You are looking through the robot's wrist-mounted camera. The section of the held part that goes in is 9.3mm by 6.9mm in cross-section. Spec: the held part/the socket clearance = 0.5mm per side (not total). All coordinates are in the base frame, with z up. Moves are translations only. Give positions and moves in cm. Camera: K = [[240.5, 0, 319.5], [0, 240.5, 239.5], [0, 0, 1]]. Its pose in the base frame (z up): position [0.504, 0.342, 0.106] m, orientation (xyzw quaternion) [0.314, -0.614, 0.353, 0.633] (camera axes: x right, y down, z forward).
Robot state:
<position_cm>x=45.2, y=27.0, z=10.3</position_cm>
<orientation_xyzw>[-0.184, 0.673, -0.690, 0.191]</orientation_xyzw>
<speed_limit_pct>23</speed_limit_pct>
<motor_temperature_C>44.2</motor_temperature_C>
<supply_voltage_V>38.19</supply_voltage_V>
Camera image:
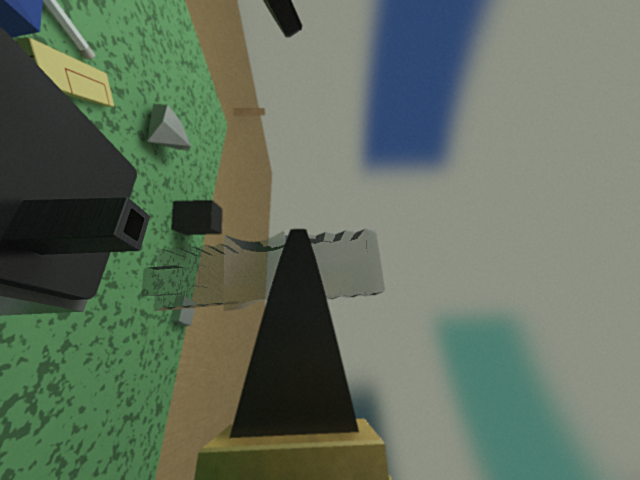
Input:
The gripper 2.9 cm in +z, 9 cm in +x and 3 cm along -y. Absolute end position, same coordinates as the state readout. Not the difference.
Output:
x=54.2, y=24.0, z=13.2
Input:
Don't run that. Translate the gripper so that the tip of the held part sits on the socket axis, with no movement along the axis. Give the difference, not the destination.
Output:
x=1.3, y=-1.8, z=0.0
